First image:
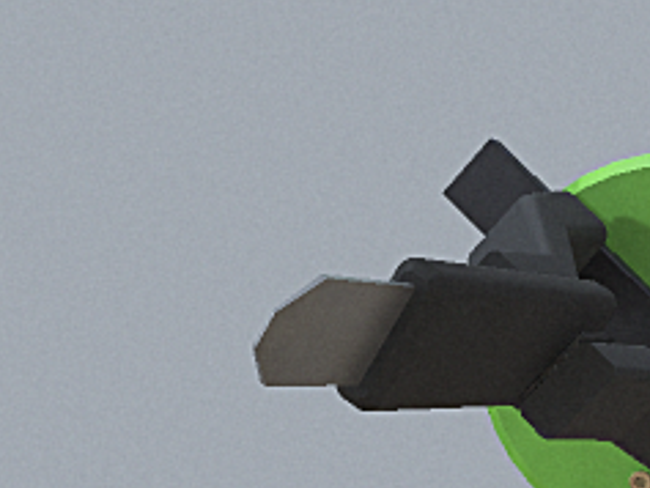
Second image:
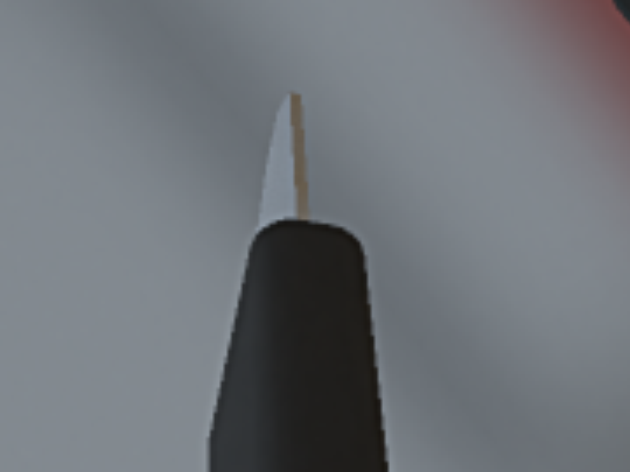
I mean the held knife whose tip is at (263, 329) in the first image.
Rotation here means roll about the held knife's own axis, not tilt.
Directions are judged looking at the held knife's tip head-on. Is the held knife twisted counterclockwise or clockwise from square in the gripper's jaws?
counterclockwise
